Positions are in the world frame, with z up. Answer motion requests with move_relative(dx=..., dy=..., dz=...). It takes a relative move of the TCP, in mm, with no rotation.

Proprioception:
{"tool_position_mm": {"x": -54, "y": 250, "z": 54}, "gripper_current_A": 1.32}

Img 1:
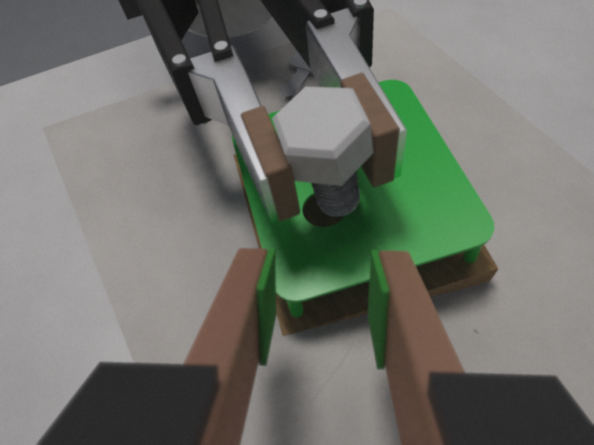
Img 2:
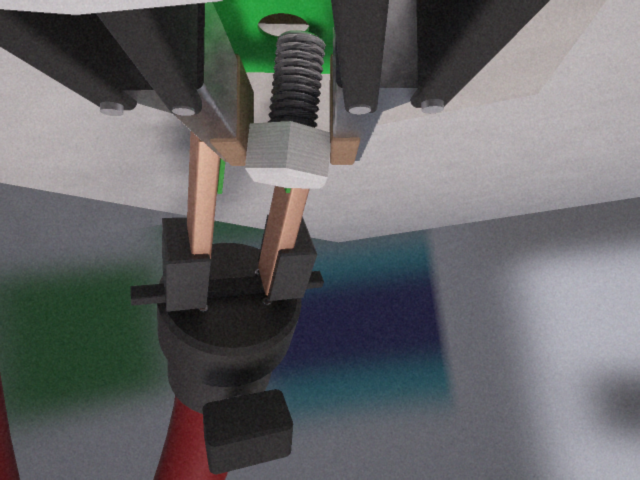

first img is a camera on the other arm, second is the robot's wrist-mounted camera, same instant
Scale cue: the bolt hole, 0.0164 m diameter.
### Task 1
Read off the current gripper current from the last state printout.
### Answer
1.32 A
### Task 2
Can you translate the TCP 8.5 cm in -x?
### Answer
move_relative(dx=-85, dy=0, dz=0)
